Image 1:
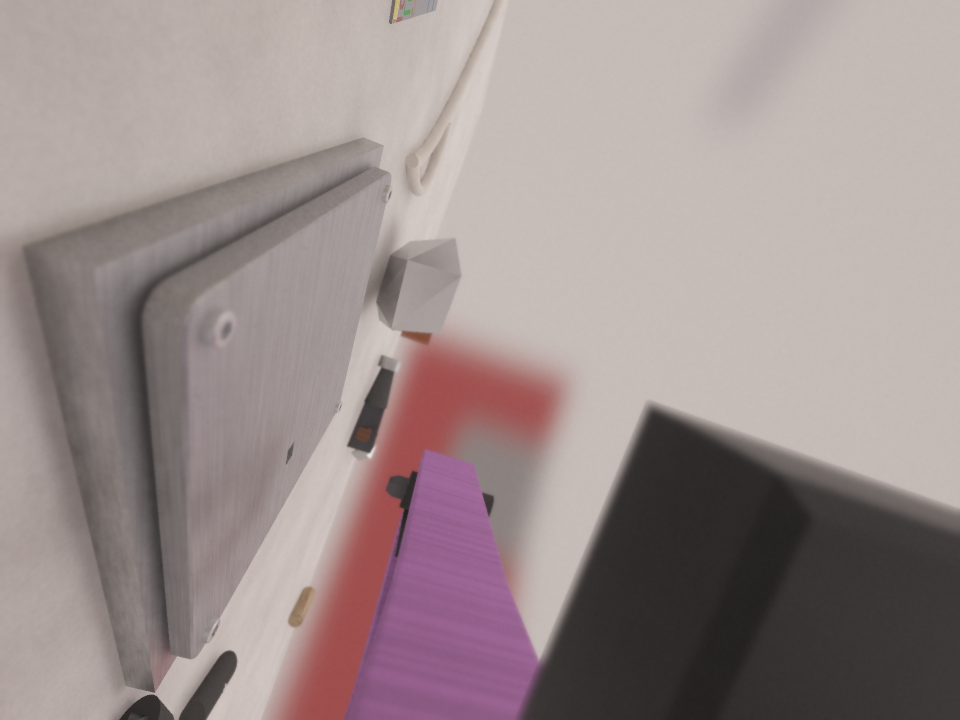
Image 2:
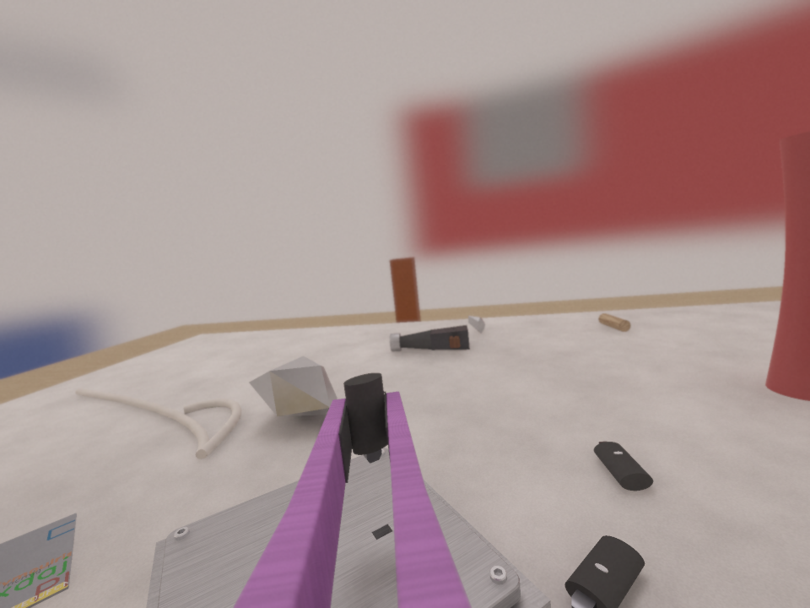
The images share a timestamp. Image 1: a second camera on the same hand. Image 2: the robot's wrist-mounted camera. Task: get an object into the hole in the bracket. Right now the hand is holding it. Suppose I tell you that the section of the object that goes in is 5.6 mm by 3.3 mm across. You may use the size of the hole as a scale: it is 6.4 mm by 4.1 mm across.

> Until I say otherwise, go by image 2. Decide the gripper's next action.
It's lined up and straight, so push it straight in.
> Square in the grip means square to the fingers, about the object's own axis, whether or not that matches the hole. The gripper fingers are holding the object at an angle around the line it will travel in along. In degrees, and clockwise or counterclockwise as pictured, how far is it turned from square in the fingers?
25 degrees, counterclockwise
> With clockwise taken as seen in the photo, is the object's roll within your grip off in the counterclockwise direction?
Yes
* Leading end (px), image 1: (387, 483)
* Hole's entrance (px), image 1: (290, 453)
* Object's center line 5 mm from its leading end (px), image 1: (404, 488)
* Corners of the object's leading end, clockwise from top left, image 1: (389, 476), (388, 482), (385, 490), (387, 484)
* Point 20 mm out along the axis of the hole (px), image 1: (360, 474)
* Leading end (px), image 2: (373, 460)
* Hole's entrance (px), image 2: (382, 531)
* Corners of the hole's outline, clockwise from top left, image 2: (371, 532), (387, 523), (392, 530), (376, 539)
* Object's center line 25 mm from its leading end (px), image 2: (364, 391)
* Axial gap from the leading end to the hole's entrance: 28 mm
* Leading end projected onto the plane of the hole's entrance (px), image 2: (382, 531)
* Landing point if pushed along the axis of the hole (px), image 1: (289, 453)
